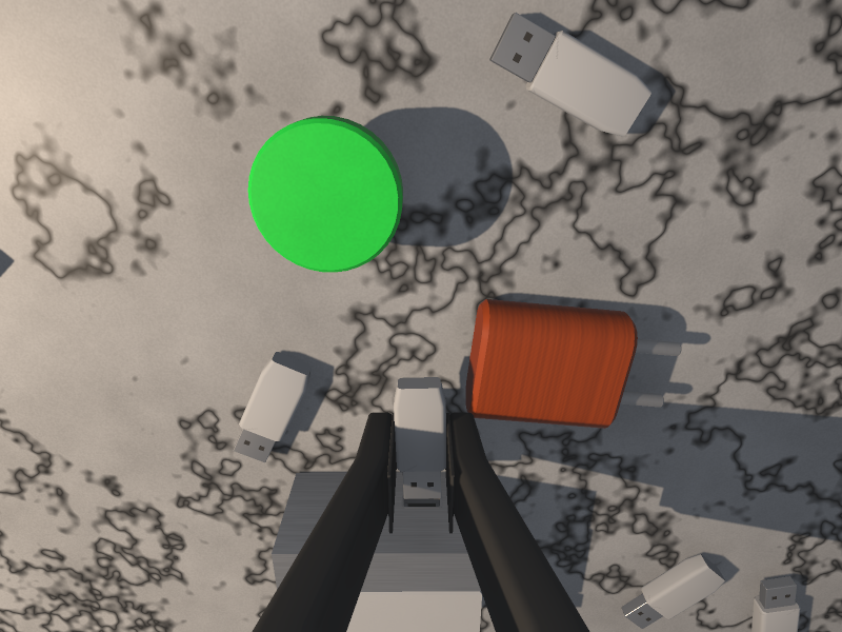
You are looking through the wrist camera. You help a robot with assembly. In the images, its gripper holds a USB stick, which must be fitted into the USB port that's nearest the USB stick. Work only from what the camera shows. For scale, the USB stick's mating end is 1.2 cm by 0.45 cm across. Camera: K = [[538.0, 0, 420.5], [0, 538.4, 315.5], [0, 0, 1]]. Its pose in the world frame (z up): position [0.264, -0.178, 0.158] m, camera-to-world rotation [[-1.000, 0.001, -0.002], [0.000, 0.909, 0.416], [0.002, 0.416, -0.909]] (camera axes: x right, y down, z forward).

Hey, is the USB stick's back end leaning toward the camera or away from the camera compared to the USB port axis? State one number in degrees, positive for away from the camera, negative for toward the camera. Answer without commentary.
3
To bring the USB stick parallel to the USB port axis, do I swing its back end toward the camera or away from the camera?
Toward
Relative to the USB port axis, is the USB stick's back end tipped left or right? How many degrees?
1 degree left
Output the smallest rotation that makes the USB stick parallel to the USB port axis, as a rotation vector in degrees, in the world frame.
[-3, 0, -1]
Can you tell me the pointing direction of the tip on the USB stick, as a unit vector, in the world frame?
[-0.03, 1.00, 0.05]
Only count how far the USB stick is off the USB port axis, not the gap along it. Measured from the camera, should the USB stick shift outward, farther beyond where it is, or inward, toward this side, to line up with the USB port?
Outward
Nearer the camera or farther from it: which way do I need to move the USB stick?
Farther from it.
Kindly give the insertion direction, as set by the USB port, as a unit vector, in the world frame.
[0.00, 1.00, 0.00]
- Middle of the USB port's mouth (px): (421, 501)
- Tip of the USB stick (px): (422, 494)
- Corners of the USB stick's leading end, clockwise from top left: (404, 490), (440, 489), (441, 498), (403, 499)
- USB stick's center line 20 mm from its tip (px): (421, 442)
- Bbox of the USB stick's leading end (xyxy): [403, 489, 441, 499]
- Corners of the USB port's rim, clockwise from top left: (403, 495), (439, 495), (440, 506), (403, 506)
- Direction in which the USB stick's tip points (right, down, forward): [0.03, 0.93, 0.37]
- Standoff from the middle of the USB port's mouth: 0.010 m
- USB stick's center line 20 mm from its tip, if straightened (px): (422, 444)
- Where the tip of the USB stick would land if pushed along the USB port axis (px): (422, 518)
